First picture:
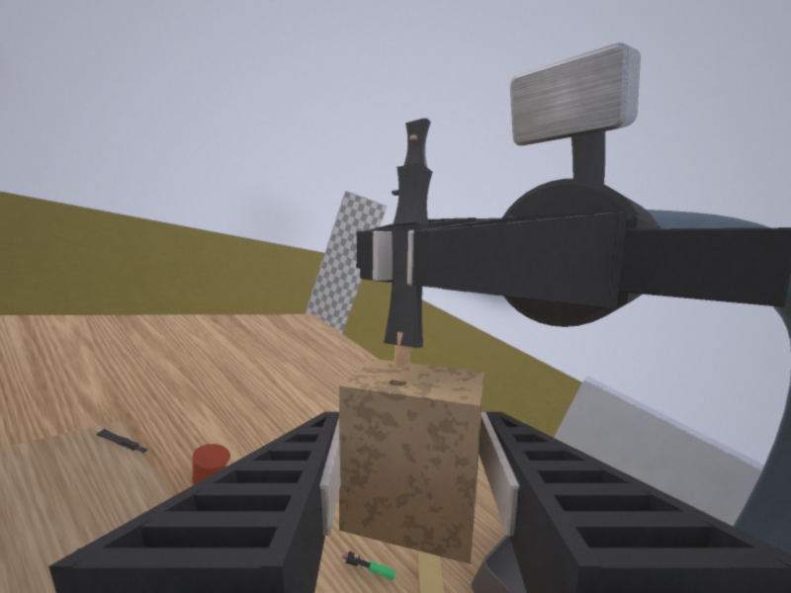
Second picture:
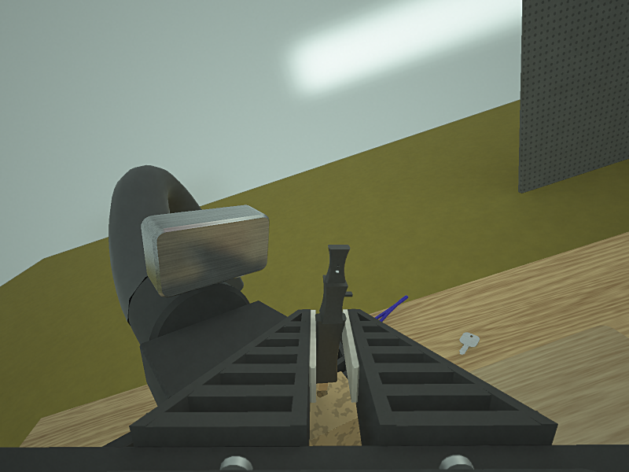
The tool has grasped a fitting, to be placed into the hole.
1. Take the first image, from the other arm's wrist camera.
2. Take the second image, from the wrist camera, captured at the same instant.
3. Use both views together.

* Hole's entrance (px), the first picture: (397, 382)
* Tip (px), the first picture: (401, 366)
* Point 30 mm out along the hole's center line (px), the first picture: (401, 252)
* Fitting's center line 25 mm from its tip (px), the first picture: (408, 260)
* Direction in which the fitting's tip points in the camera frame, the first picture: [-0.07, 1.00, -0.02]
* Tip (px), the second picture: (322, 388)
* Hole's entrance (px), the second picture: (322, 393)
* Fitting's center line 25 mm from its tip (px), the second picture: (328, 336)
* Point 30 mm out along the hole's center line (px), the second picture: (322, 322)
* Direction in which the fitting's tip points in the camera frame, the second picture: [-0.07, 0.90, 0.42]
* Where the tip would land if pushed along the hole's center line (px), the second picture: (322, 396)
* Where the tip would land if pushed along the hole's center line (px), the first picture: (401, 380)
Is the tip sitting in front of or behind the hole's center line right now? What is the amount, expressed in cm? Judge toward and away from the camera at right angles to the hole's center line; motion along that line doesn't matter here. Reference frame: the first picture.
Behind, 0.09 cm
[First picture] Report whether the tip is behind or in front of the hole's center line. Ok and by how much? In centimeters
Behind, 0.09 cm
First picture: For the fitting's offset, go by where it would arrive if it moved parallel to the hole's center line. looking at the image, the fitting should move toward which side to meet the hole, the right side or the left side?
the left side
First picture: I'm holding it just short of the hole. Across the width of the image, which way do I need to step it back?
To the left.
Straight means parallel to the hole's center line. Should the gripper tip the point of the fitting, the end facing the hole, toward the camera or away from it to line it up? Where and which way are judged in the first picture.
Away from it
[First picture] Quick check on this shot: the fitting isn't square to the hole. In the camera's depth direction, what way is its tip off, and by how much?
Toward the camera, 9°
